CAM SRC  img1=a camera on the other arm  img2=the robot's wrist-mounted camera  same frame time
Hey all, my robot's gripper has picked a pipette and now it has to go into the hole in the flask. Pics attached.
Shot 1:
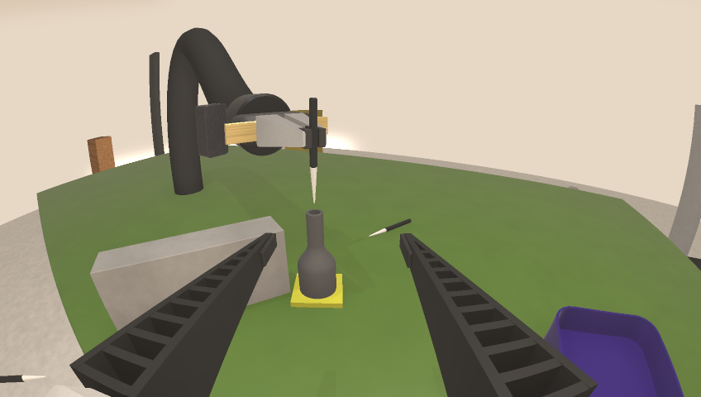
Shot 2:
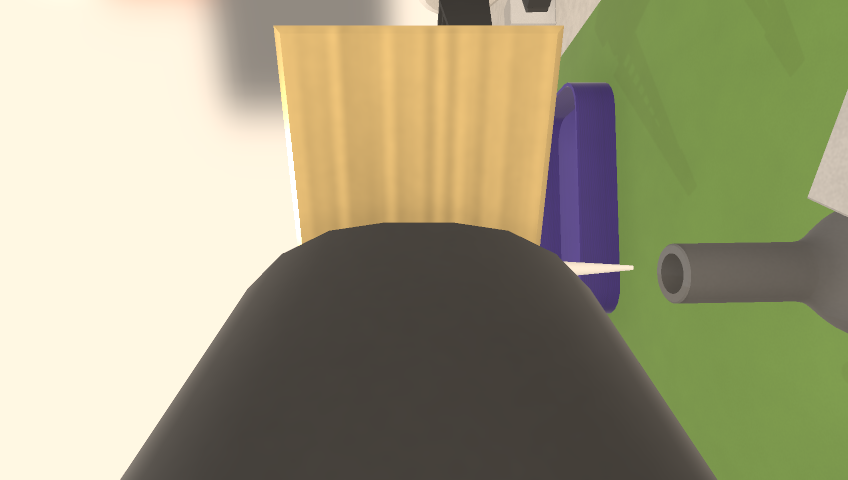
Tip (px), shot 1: (314, 202)
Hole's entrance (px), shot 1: (314, 212)
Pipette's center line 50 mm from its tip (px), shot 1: (313, 143)
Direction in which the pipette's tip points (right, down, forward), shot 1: [-0.02, 0.94, 0.33]
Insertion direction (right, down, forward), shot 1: [-0.01, 0.94, 0.34]
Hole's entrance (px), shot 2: (671, 273)
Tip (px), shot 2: (632, 267)
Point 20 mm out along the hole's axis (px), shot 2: (594, 274)
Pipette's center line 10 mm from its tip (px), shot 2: (593, 268)
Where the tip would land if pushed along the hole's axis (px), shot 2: (668, 267)
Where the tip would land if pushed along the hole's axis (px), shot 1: (314, 213)
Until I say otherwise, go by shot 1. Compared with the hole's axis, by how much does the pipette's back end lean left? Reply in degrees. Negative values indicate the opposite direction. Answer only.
0
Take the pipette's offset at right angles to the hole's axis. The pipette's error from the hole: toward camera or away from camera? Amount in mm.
Toward camera, 2 mm.
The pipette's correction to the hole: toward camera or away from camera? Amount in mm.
Away from camera, 2 mm.
